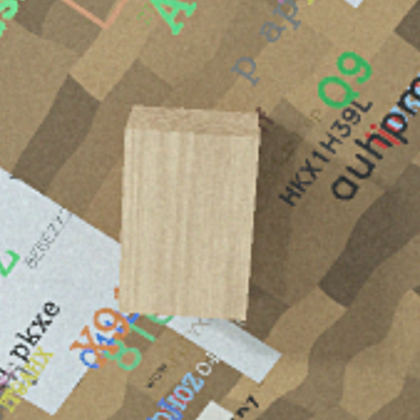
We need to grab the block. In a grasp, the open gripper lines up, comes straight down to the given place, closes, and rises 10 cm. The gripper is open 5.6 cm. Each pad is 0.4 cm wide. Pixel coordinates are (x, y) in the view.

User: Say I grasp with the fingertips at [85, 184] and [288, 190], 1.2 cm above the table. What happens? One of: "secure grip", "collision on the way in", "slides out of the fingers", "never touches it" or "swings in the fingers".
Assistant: secure grip
